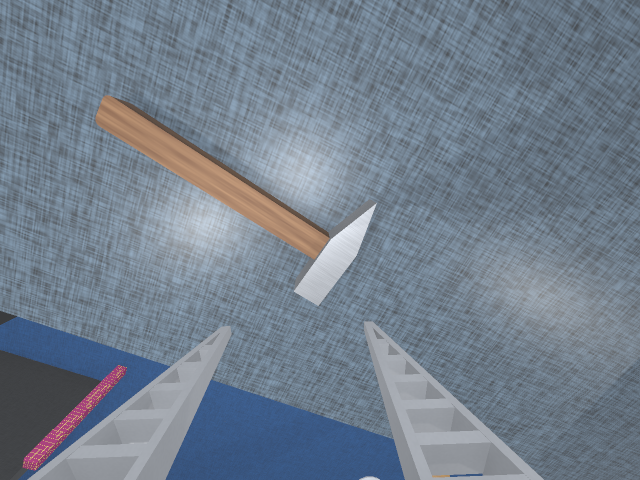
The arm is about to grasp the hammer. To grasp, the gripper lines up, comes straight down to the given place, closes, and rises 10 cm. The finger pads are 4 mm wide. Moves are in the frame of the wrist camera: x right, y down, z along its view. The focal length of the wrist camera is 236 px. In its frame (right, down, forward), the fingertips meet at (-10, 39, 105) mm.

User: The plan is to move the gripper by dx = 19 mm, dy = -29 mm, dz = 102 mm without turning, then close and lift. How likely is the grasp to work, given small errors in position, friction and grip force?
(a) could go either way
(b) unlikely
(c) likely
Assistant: a
